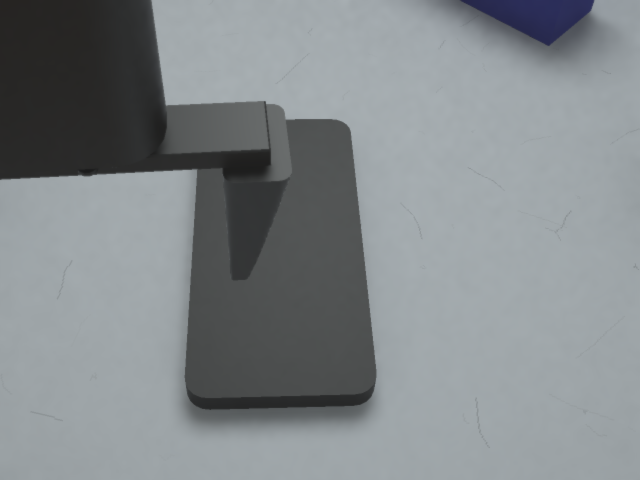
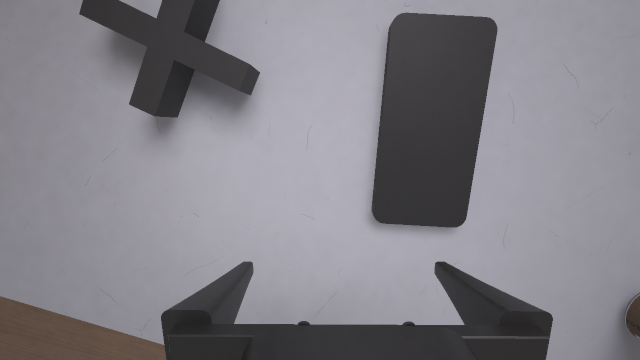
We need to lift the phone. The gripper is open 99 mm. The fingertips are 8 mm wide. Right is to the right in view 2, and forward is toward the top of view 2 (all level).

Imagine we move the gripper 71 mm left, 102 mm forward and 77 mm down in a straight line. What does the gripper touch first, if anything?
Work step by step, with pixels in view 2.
Path of the gripper's tip: (343, 267) to (244, 89)
Height above the table: 85 mm to 7 mm
After 130 mm, a finger hits the cross-shaped piece at (160, 97).
Answer: The cross-shaped piece
